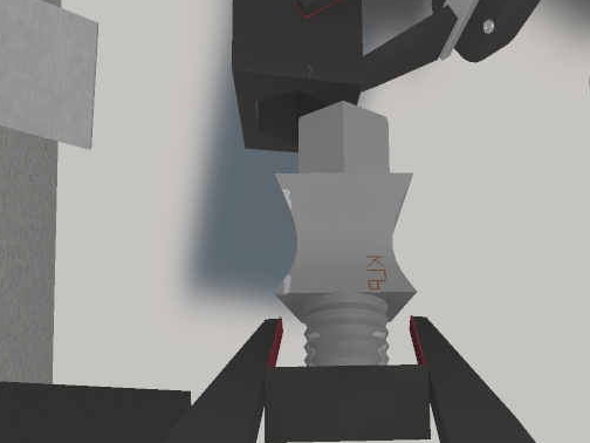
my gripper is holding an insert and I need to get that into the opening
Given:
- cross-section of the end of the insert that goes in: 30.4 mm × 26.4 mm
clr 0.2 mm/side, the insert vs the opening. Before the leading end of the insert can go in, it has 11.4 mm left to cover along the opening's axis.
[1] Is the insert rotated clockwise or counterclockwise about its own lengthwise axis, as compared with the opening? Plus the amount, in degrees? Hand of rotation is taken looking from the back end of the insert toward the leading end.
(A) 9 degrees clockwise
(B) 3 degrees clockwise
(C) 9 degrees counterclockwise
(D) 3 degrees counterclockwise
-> C

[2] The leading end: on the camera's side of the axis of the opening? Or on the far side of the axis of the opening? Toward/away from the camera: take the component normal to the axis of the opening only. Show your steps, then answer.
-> Leading end at (343, 131), opening at (296, 120)
Gap along the axis ≈ 11.4 mm
Pushed straight in, it lands at (343, 96)
Its miss has a component of 25.5 px towards the camera
Scale that way ≈ 1.94 px/mm
Offset = 25.5 / 1.94 = 13.1 mm
=> Camera's side
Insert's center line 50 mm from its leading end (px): (345, 289)
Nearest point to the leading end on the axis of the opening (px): (296, 152)
